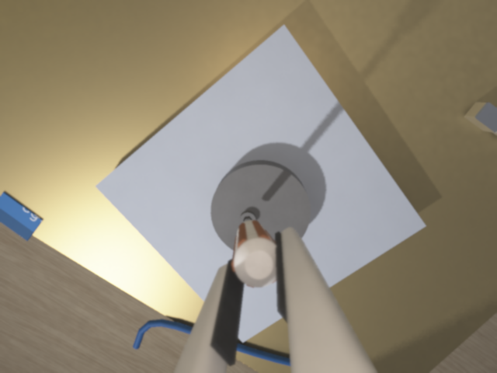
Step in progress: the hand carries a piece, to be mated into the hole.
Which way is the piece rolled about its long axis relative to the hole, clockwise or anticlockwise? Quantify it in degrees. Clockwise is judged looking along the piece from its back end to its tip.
Hard to tell from this view: probably between 20.0° clockwise and 11.0° anticlockwise. A closer look or another angle would help.
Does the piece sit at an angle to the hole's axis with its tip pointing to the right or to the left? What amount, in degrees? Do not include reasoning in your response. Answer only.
1.7° left
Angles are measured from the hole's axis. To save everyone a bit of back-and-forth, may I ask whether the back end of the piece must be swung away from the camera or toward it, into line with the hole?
Away
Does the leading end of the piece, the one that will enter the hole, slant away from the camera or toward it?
away
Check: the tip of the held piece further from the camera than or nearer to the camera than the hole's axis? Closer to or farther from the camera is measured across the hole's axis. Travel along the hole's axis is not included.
nearer
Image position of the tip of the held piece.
[247, 222]
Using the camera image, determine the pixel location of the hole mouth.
[247, 220]
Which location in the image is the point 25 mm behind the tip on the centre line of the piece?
[248, 225]
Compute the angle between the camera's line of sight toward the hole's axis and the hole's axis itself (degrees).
22.8
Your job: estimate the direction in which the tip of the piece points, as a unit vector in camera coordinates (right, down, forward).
[-0.04, 0.05, 1.00]
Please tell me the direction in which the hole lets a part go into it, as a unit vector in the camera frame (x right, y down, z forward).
[0.03, -0.27, 0.96]
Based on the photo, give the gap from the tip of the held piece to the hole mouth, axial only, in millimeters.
11.3
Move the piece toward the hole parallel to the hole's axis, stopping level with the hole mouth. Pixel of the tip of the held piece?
[248, 216]
